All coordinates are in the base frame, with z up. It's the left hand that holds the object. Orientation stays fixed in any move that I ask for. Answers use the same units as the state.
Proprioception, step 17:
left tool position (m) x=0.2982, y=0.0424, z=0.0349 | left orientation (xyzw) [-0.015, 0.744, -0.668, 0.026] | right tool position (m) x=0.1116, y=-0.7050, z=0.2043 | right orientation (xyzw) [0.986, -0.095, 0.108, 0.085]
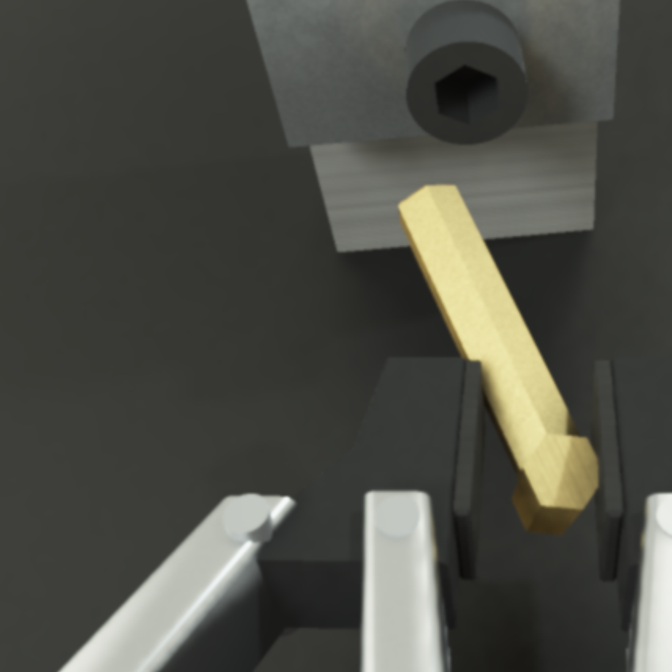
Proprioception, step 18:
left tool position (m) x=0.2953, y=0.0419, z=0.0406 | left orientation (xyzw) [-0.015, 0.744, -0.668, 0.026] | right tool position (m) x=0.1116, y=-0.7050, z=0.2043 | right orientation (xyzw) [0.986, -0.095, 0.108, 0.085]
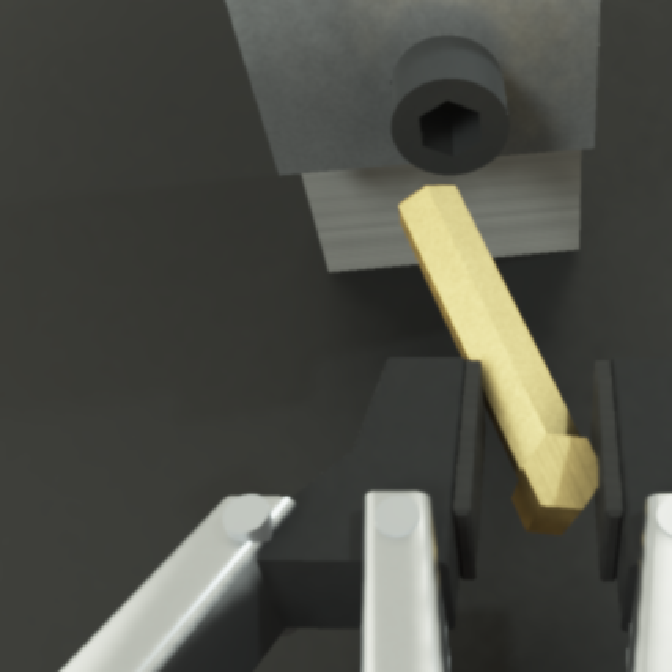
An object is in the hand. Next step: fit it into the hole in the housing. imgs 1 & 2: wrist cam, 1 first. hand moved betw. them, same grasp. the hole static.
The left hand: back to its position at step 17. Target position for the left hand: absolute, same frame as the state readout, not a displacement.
x=0.2982, y=0.0424, z=0.0349
